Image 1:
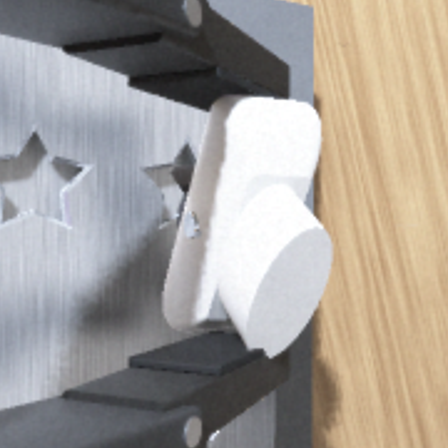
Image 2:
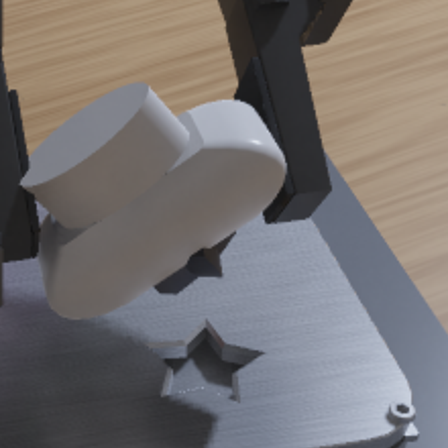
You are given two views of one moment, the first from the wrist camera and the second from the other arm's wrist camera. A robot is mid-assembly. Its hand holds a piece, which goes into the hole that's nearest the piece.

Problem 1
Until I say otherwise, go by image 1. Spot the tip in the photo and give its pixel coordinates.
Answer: (208, 180)

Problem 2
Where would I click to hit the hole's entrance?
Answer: (188, 187)

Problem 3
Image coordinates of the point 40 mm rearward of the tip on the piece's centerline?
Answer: (279, 284)

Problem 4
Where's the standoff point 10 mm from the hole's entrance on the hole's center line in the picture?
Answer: (202, 185)

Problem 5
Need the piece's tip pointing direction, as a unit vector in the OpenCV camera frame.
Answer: [-0.44, -0.56, 0.70]

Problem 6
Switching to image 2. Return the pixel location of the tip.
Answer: (199, 257)

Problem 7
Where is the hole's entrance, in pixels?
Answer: (203, 361)

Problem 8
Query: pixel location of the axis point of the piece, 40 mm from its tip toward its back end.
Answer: (93, 146)

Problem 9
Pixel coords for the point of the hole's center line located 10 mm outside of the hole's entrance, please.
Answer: (203, 329)

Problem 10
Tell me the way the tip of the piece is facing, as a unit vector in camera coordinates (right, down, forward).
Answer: [0.62, 0.61, 0.49]

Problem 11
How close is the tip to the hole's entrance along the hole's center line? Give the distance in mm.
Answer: 26 mm

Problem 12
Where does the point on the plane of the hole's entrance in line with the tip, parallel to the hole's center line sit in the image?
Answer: (197, 344)

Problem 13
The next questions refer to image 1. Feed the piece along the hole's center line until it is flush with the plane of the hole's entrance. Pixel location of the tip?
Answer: (168, 185)

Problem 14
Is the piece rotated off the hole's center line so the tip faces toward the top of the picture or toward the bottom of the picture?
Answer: Up

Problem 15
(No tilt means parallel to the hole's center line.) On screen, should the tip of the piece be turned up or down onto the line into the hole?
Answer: down

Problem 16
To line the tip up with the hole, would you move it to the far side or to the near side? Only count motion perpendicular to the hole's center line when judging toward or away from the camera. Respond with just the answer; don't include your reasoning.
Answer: Far side

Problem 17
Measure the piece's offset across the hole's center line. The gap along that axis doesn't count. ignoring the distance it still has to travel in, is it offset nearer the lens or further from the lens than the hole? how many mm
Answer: nearer the lens, 6 mm

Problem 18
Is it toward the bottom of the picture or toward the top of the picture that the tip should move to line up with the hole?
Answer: Down
